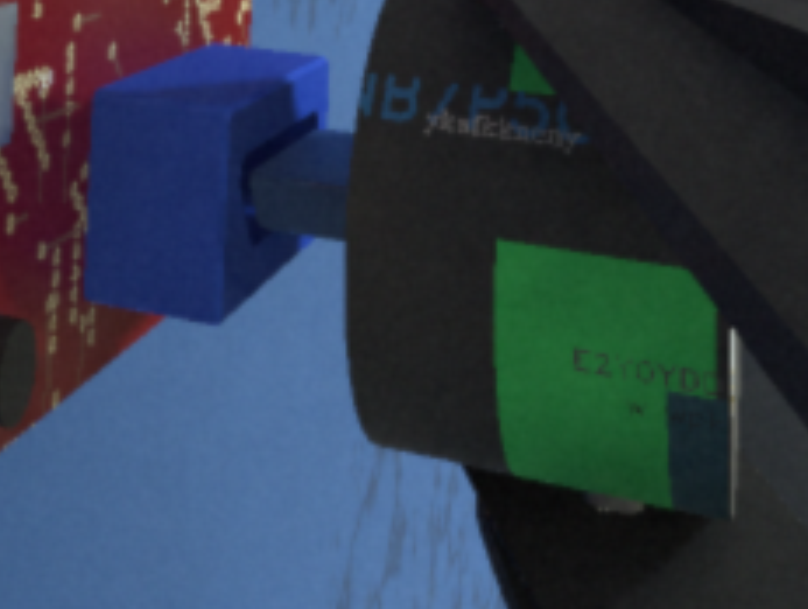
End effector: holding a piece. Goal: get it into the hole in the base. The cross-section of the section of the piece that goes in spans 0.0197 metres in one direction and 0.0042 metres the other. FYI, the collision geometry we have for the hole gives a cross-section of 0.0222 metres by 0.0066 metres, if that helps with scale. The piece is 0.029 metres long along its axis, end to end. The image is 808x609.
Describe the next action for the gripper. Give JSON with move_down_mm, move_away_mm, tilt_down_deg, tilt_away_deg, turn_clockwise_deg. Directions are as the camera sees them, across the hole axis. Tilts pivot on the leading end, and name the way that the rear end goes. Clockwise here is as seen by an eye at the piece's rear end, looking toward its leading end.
{"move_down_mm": 0.0, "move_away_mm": 0.0, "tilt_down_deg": 0, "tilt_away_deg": 0, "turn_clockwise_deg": 0}

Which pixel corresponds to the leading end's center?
[283, 178]

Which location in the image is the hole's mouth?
[281, 178]

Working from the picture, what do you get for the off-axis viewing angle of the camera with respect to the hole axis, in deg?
76.9

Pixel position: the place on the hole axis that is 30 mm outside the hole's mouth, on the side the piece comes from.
[761, 253]

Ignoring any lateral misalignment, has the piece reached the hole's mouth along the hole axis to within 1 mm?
yes

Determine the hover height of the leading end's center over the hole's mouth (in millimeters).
0.2

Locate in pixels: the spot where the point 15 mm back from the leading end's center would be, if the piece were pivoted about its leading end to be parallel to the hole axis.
[510, 214]

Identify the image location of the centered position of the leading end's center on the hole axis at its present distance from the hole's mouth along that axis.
[283, 178]

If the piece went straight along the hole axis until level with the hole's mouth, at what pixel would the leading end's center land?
[281, 178]
